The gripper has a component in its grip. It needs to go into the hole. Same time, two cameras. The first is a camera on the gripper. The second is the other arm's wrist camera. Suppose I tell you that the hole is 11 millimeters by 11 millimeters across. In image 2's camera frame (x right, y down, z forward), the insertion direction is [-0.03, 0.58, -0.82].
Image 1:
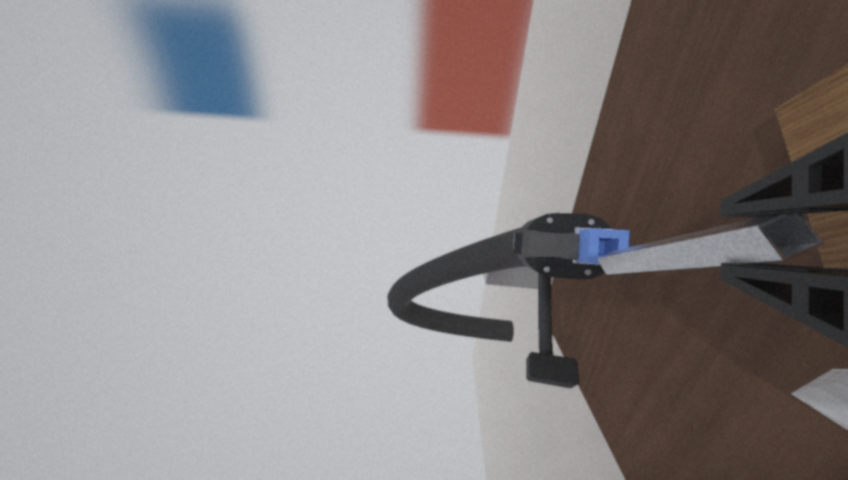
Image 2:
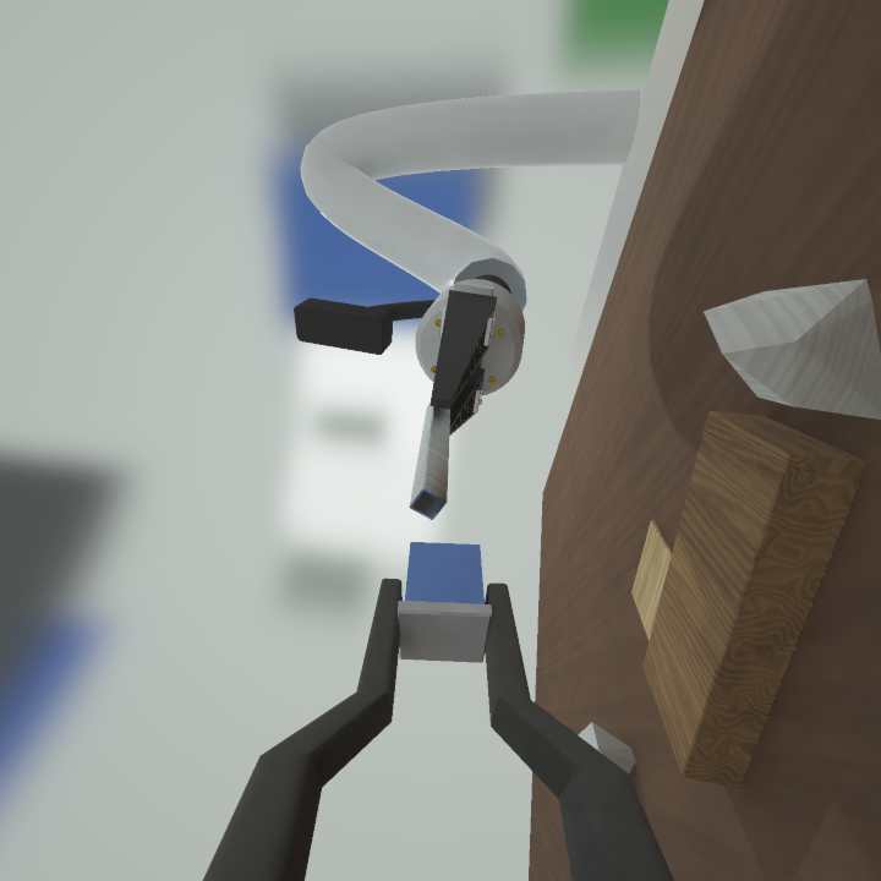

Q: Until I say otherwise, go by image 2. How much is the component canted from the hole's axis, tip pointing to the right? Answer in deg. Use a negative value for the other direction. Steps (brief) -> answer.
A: Tip at (428, 504)
50 mm back along its center line: (434, 440)
If it were straight, that would be at (432, 425)
The difference has a component of 2.7 px to the right
At about 2.23 px/mm, that's 2.7 / 2.23 = 1.2 mm
Its back end leans asin(1.2 / 50) = 1° that way, so its tip points to the left
So: -1
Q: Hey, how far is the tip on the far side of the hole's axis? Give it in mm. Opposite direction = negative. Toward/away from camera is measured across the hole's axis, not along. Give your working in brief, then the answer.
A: Image 2: tip at (428, 504), hole at (443, 565)
Image 1: tip at (610, 262), hole at (608, 247)
Let g be the gap along the axis, d the offset away from image 2's camera, and s the offset to the right in image 2
s ≈ -5.9 mm
In image 2 it looks 20.2 mm out along the axis: 0.79 g - 0.61 d - 0.02 s = 20.2
In image 1 it looks 8.6 mm across the axis (down is positive): -1.0 d + 0.01 s = 8.6
Solving: g = 18.7 mm, d = -8.7 mm
So: -8.7
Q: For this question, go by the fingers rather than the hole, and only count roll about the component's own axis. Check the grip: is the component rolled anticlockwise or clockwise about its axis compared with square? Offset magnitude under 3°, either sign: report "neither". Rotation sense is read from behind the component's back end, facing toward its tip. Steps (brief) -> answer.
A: Across its tip, its midline runs from (415, 497) to (440, 511)
Square in the fingers, that would run from (413, 502) to (442, 506)
So it's rolled about 27° anticlockwise
So: anticlockwise
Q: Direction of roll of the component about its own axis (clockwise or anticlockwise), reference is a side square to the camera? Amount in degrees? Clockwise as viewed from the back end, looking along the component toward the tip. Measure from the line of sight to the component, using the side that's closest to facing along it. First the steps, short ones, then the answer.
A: Across its tip, its midline runs from (415, 497) to (440, 511)
Square to the camera, that would run from (413, 502) to (442, 506)
So it's rolled about 27° anticlockwise
So: anticlockwise, 27°
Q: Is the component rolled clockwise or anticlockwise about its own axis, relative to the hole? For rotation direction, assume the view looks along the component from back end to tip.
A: anticlockwise
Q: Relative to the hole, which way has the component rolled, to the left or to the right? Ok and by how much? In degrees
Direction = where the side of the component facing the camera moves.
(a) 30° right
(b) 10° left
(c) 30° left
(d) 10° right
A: a
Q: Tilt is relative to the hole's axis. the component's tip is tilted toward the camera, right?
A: yes
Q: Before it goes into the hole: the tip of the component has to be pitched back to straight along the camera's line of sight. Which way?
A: Away from the lens
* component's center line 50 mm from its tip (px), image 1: (673, 253)
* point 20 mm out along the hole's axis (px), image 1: (624, 248)
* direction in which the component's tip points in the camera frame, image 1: [0.16, 0.15, 0.98]
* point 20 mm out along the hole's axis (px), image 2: (444, 520)
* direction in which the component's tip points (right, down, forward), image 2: [-0.05, 0.44, -0.89]
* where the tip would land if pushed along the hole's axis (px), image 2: (425, 547)
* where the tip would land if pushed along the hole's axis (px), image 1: (596, 260)
